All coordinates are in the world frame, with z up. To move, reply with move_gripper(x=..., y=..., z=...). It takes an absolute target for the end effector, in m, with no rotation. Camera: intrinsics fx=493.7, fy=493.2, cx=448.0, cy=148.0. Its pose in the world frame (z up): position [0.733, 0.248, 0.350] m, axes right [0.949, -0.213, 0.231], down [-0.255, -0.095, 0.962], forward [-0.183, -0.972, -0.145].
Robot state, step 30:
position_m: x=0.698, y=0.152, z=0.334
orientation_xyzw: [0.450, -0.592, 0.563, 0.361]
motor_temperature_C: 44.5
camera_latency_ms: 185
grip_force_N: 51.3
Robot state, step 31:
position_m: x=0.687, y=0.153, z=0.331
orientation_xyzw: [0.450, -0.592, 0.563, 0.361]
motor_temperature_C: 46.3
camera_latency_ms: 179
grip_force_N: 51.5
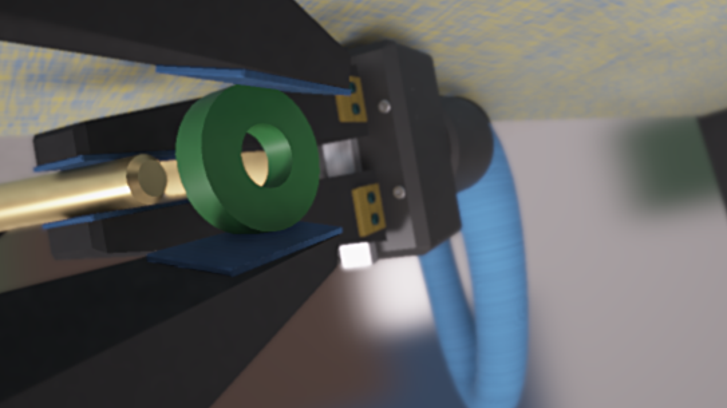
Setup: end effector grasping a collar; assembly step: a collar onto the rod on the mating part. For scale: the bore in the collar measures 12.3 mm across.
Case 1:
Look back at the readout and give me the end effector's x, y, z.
x=0.687, y=0.153, z=0.331

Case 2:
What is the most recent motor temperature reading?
46.3 C

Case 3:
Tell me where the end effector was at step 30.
x=0.698, y=0.152, z=0.334
